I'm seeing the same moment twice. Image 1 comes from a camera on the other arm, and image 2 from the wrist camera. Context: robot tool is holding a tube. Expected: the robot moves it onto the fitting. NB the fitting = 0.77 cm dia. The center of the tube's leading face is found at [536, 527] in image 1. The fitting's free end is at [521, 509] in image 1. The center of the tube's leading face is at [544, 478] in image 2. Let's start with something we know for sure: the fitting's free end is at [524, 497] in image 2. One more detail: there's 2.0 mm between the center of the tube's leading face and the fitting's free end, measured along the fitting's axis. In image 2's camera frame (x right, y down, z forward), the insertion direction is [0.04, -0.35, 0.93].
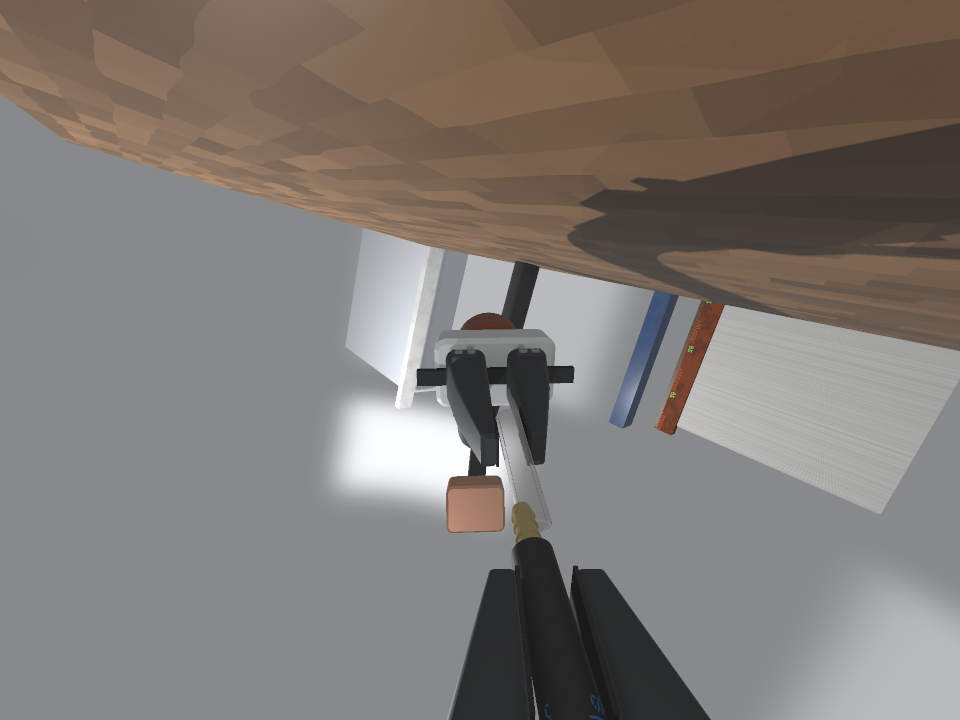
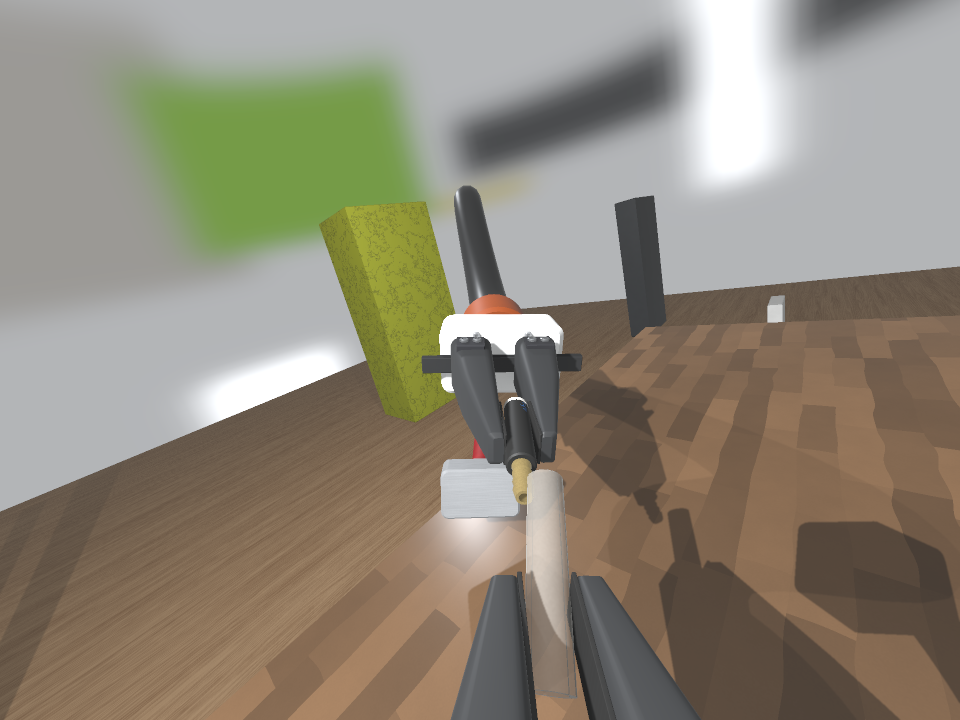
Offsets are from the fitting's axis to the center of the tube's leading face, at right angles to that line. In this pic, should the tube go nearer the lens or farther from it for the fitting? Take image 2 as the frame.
Farther

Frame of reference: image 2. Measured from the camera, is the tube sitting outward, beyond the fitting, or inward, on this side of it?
Inward

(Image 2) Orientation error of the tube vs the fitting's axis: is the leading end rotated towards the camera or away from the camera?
towards

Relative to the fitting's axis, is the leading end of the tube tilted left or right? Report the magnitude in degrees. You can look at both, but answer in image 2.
right, 7.4°

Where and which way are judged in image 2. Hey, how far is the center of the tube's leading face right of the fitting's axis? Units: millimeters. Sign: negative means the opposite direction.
7.6

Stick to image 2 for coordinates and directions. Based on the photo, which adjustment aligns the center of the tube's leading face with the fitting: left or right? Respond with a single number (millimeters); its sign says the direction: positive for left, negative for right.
7.6
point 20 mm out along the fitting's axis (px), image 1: [511, 469]
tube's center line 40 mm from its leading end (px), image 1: [511, 433]
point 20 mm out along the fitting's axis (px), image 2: [529, 551]
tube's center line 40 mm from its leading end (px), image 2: [548, 637]
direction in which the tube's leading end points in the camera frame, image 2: [0.11, -0.65, 0.75]
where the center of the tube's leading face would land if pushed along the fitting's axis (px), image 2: [544, 473]
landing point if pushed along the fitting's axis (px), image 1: [537, 532]

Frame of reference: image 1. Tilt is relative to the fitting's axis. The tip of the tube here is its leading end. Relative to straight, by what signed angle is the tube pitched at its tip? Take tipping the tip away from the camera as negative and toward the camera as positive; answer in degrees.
-20.7°

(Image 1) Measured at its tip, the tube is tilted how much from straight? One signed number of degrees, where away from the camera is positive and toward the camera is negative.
+20.7°
